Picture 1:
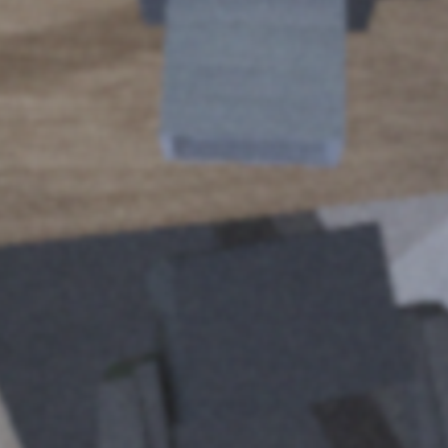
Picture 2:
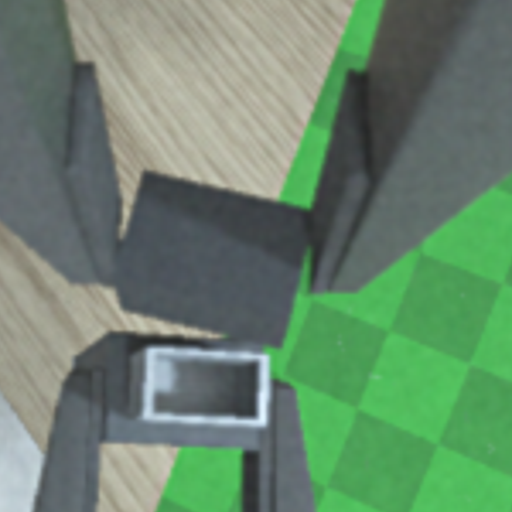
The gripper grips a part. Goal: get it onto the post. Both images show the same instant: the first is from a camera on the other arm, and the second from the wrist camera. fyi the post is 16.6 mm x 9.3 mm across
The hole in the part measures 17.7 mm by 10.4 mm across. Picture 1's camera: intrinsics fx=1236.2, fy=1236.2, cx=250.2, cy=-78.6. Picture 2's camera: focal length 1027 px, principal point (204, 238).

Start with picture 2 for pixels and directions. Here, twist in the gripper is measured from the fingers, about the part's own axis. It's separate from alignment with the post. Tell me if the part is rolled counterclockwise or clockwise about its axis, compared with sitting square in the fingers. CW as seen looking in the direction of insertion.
clockwise

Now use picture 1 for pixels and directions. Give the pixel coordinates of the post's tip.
(251, 150)

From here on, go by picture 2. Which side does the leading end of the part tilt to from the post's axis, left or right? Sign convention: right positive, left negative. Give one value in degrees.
12

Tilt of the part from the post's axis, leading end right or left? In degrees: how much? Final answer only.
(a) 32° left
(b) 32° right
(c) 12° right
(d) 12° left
c

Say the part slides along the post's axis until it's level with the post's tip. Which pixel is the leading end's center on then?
(204, 287)

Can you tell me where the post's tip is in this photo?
(207, 386)

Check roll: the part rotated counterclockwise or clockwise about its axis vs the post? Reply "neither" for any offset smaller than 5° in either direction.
clockwise

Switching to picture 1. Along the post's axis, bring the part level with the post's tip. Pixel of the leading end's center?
(260, 185)

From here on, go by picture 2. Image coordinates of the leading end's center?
(214, 281)

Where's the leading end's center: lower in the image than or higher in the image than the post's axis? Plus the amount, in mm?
higher, 13 mm

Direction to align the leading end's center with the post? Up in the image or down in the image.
down

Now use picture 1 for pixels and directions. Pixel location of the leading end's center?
(259, 244)

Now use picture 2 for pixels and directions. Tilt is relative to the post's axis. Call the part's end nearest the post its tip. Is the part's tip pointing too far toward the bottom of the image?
Yes

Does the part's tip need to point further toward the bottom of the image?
No

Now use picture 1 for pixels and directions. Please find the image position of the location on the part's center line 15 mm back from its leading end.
(287, 402)

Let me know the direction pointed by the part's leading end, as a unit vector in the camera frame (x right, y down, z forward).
[-0.18, -0.94, 0.29]

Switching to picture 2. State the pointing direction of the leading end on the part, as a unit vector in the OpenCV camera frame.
[0.00, 0.33, 0.94]

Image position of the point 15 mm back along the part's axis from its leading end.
(215, 242)

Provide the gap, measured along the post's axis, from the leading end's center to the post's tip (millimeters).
6 mm

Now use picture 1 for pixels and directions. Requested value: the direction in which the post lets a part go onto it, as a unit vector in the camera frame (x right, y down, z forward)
[0.03, -0.90, 0.43]

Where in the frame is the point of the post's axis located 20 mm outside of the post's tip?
(243, 380)
